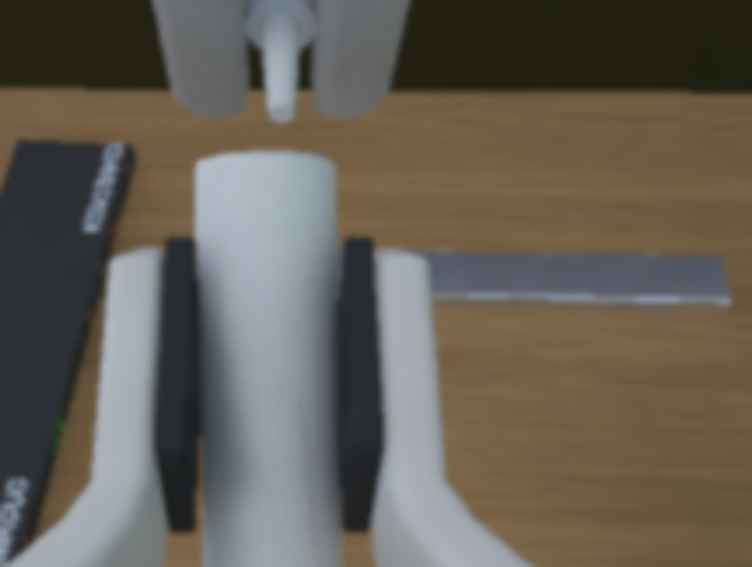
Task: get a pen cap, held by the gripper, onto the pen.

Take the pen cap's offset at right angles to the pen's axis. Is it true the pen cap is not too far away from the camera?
Yes
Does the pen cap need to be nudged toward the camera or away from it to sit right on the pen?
Away from it
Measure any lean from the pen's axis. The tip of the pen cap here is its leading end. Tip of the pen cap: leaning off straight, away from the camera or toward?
Toward
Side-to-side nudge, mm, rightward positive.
1.2 mm
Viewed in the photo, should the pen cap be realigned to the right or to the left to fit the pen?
Right
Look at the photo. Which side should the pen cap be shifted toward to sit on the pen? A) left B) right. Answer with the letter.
B
